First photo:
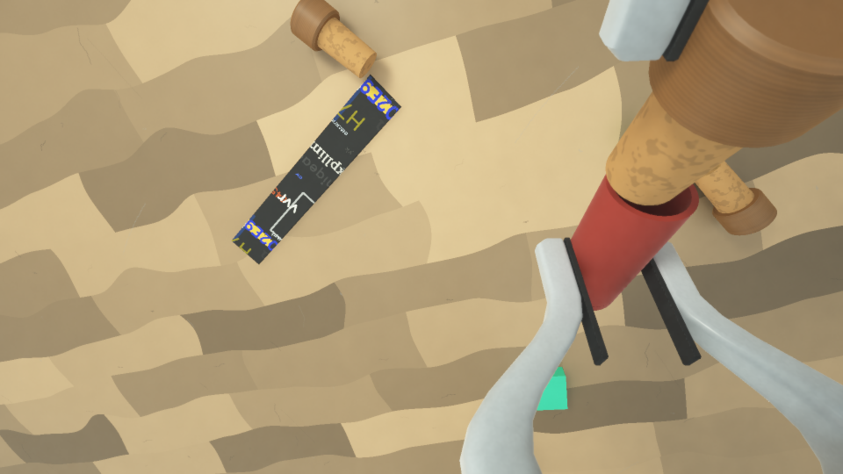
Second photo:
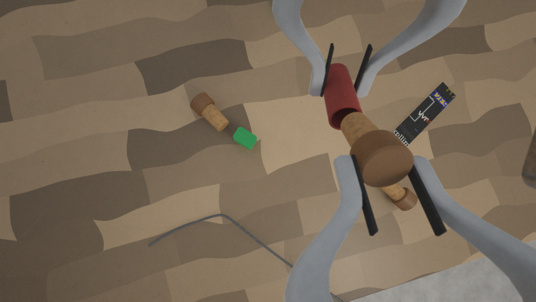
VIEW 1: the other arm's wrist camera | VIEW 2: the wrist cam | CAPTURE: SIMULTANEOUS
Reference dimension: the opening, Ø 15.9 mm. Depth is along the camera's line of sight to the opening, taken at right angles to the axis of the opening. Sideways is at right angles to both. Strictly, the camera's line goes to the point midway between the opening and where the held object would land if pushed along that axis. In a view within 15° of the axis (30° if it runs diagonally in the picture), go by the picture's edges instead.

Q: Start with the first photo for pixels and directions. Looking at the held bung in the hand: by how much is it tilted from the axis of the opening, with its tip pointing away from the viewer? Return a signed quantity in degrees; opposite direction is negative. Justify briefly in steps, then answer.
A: If it were straight, the held bung would be seen about 53° from end-on
It's seen about 38° from end-on
Its rear end leans 53 - 38 = 15° toward the viewer, so its tip points away from the viewer
Answer: 15
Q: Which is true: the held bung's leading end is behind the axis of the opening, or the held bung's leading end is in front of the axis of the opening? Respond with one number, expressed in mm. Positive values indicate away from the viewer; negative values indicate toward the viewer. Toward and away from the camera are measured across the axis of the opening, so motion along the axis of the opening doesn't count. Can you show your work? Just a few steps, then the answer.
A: The first photo: tip at [643, 172], opening at [650, 187]
The second photo: tip at [354, 124], opening at [345, 118]
Let g be the gap along the axis, d the offset away from the first photo's camera, and s the offset to the right in the first photo
s ≈ -2.8 mm
In the first photo it looks 2.0 mm out along the axis: 0.78 g + 0.63 d + 0.01 s = 2.0
In the second photo it looks 3.5 mm across the axis (right is positive): -0.9 d - 0.43 s = 3.5
Solving: g = 4.7 mm, d = -2.6 mm
Answer: -2.6
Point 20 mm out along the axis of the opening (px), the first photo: [708, 105]
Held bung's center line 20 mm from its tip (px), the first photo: [707, 106]
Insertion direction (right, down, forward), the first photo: [0.02, 0.59, 0.81]
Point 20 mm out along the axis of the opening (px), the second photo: [352, 145]
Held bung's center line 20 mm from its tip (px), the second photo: [368, 144]
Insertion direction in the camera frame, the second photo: [0.03, -0.77, 0.63]
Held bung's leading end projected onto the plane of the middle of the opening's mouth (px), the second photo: [352, 118]
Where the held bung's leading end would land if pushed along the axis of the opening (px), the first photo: [633, 188]
